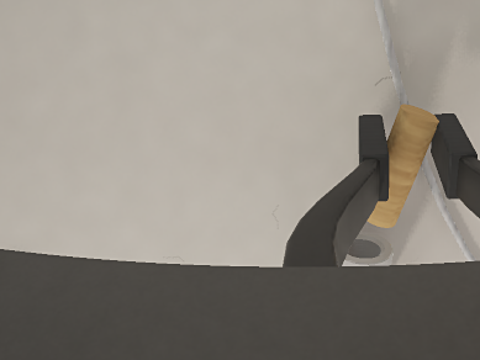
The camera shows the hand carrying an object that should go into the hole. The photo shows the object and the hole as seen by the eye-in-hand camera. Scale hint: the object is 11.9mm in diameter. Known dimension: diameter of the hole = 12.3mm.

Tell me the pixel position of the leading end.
(377, 216)

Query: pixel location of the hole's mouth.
(362, 246)

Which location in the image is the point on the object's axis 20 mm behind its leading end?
(401, 160)

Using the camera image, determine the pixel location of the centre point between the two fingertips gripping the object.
(407, 134)

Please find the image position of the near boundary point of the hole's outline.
(361, 256)

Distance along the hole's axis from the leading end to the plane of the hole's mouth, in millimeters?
12.7 mm

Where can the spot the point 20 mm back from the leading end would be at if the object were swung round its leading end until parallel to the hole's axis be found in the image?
(385, 156)

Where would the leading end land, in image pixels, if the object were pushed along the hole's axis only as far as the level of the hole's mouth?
(373, 251)

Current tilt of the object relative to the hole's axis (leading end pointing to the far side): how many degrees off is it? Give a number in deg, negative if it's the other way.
0

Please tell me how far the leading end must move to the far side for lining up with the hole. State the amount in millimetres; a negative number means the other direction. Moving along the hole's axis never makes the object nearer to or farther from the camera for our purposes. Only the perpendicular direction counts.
2.3
